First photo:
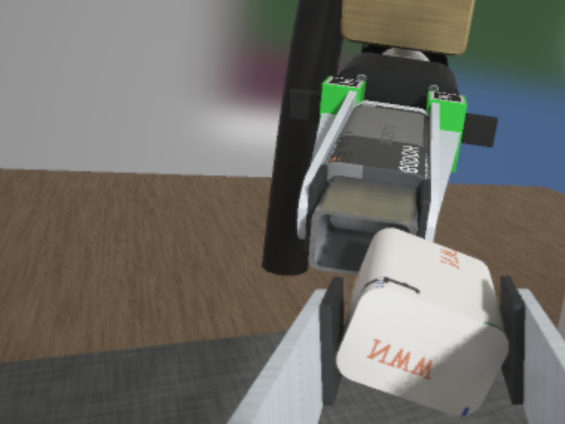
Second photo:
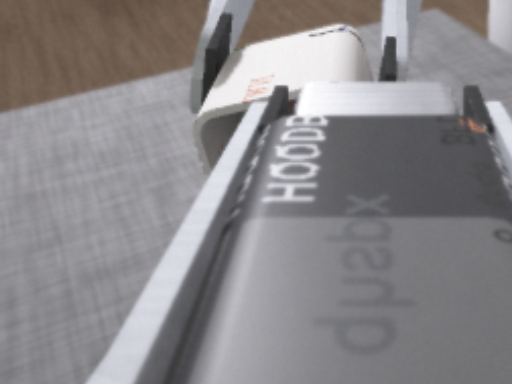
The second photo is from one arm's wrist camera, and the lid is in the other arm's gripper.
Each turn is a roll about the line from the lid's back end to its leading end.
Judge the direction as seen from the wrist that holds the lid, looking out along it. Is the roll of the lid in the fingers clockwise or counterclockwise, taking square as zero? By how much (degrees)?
clockwise, 23°
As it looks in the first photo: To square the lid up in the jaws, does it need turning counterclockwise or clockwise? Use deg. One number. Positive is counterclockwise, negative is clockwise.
23
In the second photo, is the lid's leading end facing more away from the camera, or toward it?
toward
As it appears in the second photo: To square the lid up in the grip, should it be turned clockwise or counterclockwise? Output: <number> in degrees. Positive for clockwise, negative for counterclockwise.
23
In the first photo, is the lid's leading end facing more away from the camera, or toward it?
away
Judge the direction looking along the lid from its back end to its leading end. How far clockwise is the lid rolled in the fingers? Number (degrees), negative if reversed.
23
